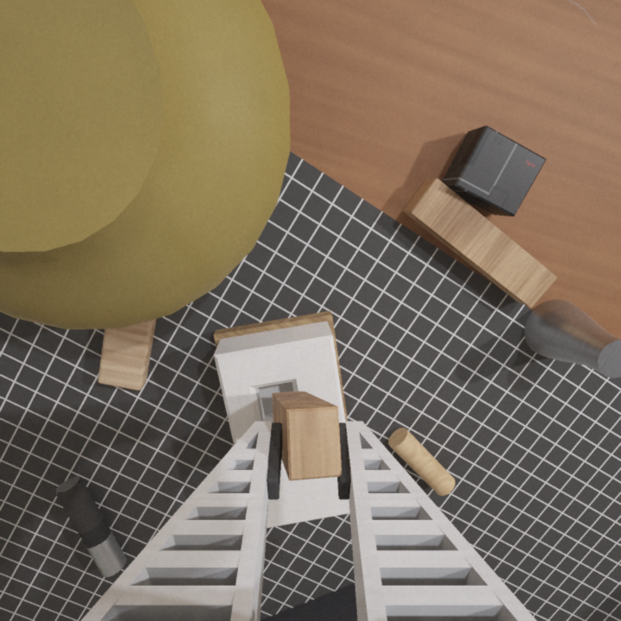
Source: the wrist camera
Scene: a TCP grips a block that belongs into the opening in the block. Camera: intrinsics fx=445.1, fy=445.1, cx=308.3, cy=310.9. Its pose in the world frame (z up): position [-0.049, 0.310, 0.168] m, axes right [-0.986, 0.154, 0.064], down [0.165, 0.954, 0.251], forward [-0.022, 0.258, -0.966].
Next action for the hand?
Tilt the block's back end 4 degrees left and 21 degrees to the far side, pivoting on its tip. Twist it 8 degrees counterclockwise, as seen from its back end. Move the block 3.9 mm left. Then guide it straight in.

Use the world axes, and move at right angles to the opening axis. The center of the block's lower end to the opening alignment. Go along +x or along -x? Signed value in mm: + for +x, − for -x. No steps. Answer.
4.0

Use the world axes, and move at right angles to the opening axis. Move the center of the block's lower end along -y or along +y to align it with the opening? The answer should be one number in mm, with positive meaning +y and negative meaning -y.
0.0

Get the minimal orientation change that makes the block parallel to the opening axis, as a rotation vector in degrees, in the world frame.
[-20, 7, 0]

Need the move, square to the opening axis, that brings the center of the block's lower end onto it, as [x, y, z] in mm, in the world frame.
[4.0, 0.0, 0.0]

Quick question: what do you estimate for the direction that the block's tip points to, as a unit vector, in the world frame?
[0.13, 0.35, -0.93]
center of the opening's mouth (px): x=277, y=408
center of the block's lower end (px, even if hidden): x=289, y=413
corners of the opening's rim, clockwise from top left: x=254, y=390, x=292, y=383, x=299, y=425, x=263, y=432
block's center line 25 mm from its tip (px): x=296, y=422
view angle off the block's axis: 8 degrees
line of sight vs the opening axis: 27 degrees
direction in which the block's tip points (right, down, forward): [-0.13, 0.12, 0.98]
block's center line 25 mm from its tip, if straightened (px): x=290, y=454
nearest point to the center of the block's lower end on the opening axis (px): x=277, y=415
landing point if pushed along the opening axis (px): x=288, y=406
